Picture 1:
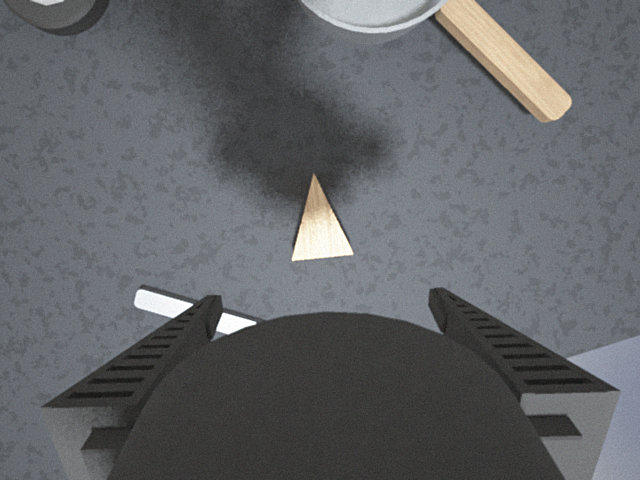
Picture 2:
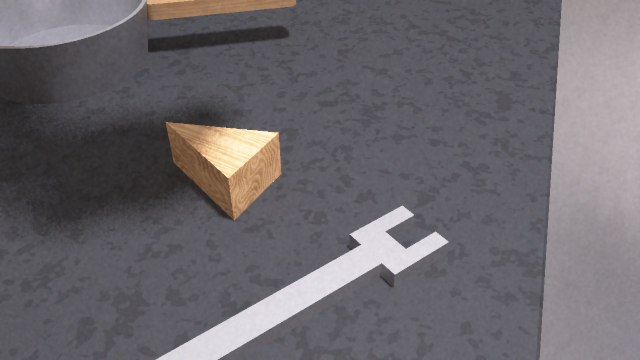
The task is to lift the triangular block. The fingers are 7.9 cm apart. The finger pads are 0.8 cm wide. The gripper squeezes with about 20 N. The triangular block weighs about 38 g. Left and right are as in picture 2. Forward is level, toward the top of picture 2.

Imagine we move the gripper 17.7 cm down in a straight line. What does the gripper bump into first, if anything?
Nothing
